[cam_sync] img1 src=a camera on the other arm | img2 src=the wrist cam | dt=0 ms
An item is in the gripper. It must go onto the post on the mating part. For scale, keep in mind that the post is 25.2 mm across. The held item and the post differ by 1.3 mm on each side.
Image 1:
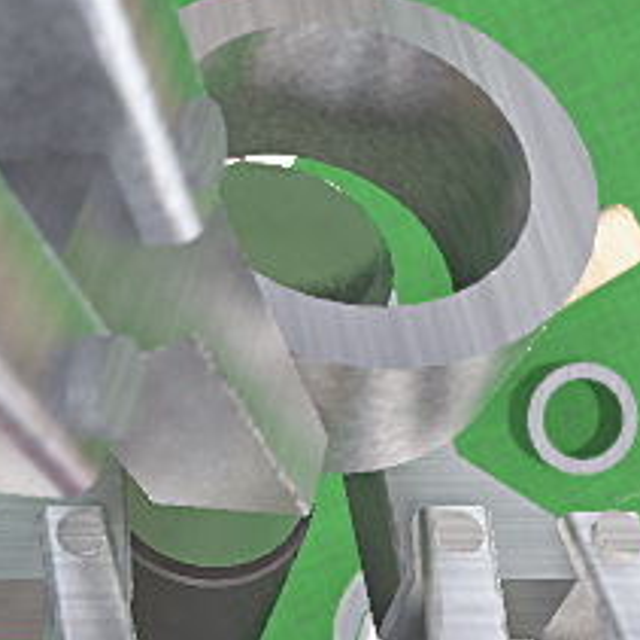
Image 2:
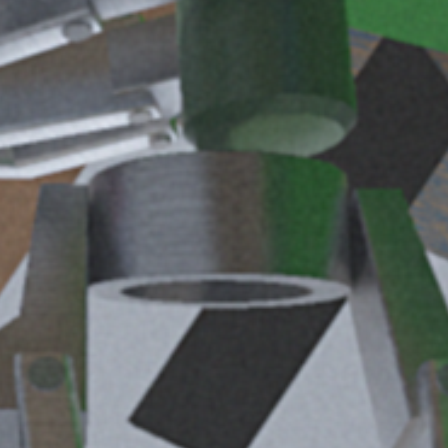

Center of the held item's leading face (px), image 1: (294,278)
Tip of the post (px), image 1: (264,243)
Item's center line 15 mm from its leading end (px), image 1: (341,164)
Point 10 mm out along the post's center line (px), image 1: (283,170)
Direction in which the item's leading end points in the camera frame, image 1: [-0.05, 0.54, 0.84]
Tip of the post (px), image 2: (268,140)
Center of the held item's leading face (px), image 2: (214,183)
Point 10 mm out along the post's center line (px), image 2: (273,205)
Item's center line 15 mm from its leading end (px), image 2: (215,283)
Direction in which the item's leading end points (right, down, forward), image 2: [0.02, -0.98, 0.18]
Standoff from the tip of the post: 5.5 mm
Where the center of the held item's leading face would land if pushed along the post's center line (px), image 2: (212,149)
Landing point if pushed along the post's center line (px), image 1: (283,315)

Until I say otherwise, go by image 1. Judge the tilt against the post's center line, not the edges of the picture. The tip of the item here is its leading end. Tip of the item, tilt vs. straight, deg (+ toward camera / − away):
-2°

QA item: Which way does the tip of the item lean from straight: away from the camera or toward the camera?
The tip leans 2° away from the camera.

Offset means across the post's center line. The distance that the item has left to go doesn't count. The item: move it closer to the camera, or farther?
Farther

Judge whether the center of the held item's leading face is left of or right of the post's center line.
Right

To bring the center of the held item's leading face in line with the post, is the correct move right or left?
Left
